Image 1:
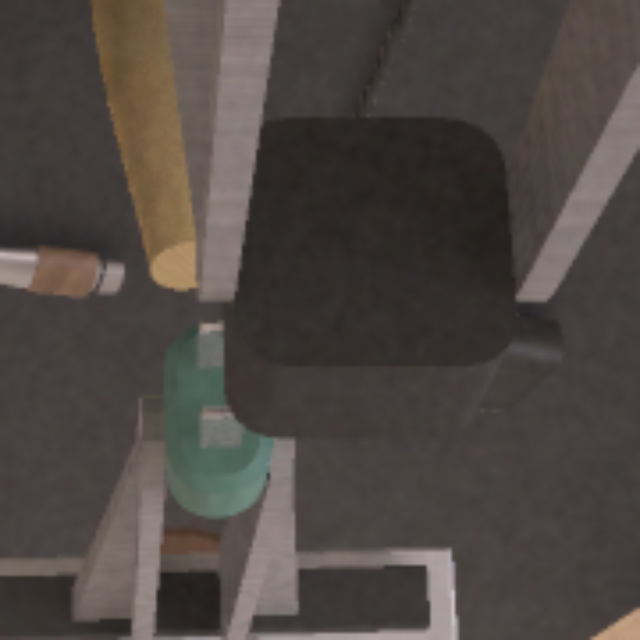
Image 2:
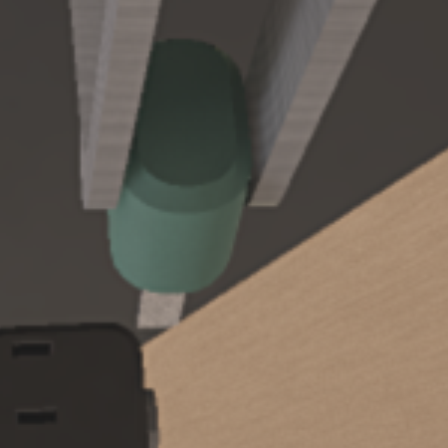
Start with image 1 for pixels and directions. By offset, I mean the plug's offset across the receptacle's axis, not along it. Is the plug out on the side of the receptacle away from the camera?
Yes
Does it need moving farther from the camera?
No.
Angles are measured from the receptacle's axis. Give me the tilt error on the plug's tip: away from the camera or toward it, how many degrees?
Toward the camera, 12°
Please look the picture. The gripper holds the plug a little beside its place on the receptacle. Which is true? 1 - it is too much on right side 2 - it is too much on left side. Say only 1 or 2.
2
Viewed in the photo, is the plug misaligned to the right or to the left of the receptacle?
Left
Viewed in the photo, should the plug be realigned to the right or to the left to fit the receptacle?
Right
